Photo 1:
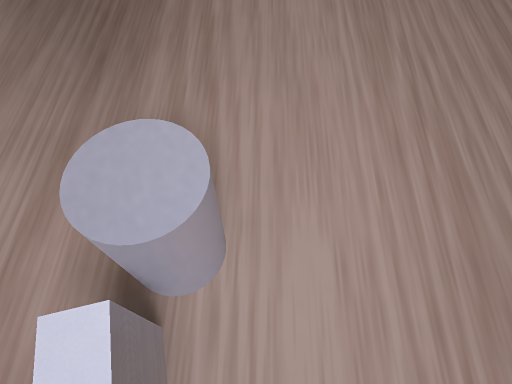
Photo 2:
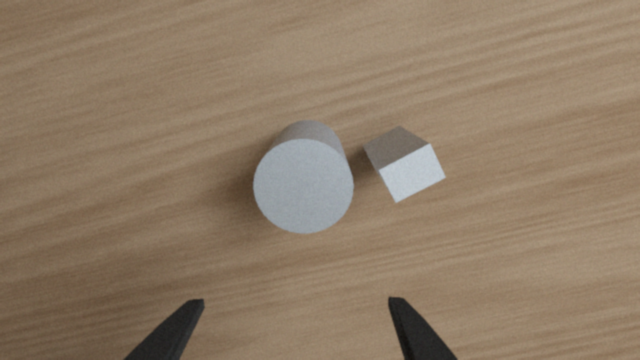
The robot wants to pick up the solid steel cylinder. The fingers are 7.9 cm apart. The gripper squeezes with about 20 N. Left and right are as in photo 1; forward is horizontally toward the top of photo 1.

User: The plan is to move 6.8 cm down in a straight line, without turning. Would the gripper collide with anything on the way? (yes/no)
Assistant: no
